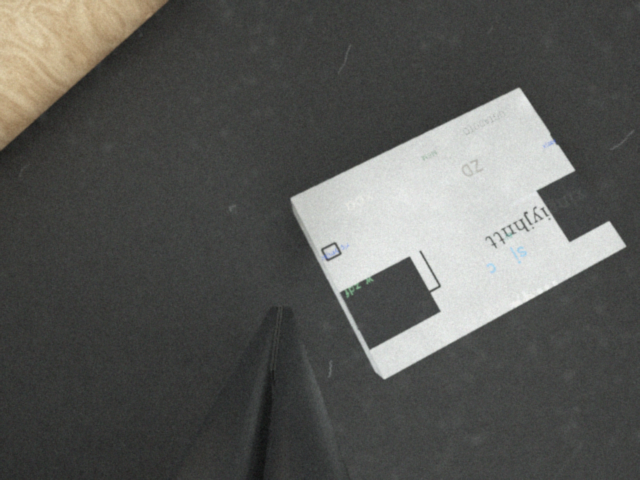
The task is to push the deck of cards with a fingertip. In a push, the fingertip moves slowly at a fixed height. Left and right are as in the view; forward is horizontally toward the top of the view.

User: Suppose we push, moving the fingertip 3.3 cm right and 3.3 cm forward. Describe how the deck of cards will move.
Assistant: It slides, and turns clockwise by about 15° (seen from above).
